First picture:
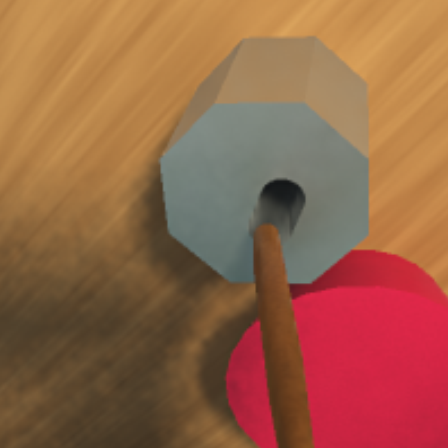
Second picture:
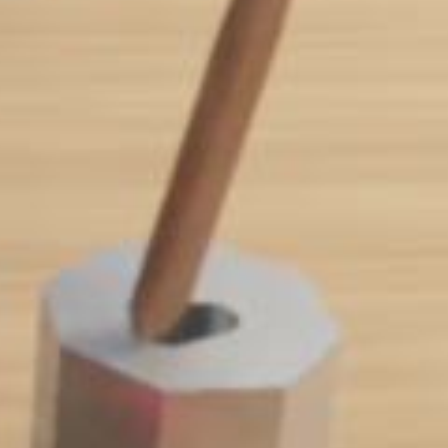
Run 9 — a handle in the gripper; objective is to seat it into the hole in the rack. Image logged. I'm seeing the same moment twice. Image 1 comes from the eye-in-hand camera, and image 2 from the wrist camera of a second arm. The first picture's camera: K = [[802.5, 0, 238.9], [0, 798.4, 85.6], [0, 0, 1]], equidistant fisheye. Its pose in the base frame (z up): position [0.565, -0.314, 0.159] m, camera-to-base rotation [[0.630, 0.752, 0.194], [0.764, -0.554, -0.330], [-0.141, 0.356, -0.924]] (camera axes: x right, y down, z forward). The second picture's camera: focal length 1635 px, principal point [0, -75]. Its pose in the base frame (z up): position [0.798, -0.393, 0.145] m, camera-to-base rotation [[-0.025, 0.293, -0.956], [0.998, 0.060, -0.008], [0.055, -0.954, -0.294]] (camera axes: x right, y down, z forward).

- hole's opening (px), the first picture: [276, 213]
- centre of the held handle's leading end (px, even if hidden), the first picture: [264, 240]
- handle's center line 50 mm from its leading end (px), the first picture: [292, 420]
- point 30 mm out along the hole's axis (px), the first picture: [255, 316]
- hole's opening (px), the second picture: [188, 323]
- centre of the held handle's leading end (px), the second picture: [150, 329]
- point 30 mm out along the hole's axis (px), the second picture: [210, 106]
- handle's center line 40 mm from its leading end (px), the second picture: [244, 48]
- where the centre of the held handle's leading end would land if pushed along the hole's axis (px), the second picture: [150, 333]
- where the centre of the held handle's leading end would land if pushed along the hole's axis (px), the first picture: [264, 239]
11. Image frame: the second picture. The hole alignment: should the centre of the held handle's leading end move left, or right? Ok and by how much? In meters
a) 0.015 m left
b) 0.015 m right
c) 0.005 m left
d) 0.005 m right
d
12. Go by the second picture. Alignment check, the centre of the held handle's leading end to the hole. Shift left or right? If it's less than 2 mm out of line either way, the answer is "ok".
right
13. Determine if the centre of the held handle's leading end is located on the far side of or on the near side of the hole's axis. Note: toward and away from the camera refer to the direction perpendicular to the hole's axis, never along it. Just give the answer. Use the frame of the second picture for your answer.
near side
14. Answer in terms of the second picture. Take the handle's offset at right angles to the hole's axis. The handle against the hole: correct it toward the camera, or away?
away
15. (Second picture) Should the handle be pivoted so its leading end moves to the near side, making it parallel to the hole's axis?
yes
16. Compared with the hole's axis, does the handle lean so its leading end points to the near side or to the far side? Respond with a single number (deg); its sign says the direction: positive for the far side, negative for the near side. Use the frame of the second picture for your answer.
2
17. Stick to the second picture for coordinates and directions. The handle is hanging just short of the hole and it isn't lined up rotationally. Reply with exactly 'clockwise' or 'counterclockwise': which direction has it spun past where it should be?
counterclockwise
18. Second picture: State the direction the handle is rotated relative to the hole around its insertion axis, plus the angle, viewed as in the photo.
counterclockwise, 18°
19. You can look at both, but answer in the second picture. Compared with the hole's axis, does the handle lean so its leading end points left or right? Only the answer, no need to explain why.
left
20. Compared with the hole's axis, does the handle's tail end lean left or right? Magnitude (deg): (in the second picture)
right, 11 deg
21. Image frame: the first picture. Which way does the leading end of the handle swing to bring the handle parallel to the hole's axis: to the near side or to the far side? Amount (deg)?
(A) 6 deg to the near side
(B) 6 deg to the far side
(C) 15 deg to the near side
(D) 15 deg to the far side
A
